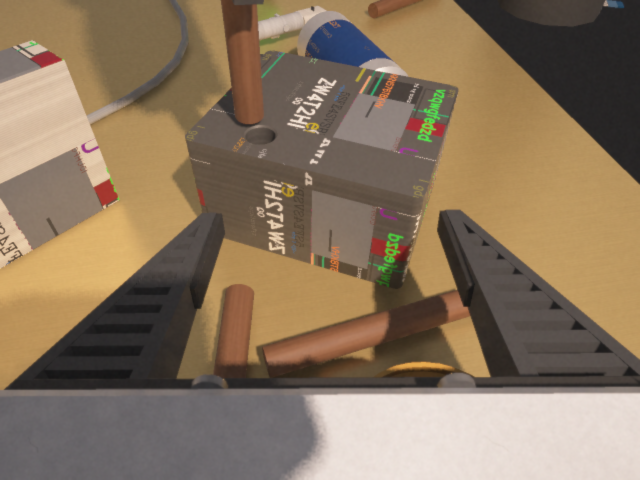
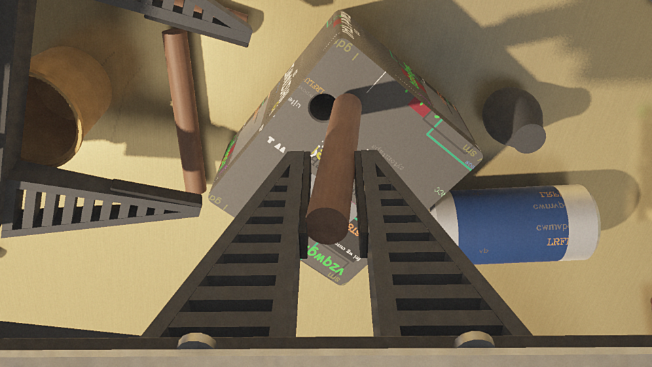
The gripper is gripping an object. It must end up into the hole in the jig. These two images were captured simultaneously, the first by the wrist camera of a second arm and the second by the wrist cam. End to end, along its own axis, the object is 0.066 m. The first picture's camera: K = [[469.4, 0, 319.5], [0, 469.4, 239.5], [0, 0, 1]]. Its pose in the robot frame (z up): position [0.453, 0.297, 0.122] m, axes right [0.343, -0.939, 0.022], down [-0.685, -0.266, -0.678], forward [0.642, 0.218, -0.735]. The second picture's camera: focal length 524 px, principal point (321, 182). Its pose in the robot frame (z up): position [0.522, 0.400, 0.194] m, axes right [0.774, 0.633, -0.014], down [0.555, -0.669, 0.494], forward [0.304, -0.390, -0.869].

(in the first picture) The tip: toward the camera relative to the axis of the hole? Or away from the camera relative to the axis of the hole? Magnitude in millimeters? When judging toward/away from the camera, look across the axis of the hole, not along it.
Away, 6.8 mm

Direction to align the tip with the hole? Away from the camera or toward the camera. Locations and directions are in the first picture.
Toward

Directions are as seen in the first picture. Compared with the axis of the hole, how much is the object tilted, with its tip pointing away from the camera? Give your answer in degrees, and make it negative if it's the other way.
+5.4

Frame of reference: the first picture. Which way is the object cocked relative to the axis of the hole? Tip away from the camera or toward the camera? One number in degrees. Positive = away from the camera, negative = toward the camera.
+5.4

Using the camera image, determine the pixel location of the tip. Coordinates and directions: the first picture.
(249, 114)

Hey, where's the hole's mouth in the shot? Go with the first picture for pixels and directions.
(260, 134)

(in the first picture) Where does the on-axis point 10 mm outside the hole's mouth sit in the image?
(257, 104)

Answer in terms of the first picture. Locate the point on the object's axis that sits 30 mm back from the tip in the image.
(240, 18)

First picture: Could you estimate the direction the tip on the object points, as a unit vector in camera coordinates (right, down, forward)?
[-0.04, 0.61, 0.79]

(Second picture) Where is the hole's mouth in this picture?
(324, 107)

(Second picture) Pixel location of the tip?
(347, 107)

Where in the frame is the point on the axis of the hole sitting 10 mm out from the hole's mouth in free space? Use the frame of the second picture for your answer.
(323, 120)

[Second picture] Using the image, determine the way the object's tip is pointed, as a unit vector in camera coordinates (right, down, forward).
[0.11, -0.48, 0.87]

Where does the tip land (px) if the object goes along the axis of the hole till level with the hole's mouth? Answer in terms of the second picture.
(347, 103)

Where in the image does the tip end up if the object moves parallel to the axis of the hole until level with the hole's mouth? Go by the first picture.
(250, 122)

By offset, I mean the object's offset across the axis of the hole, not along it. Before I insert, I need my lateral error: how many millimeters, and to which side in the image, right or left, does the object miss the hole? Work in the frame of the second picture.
7.2 mm, right
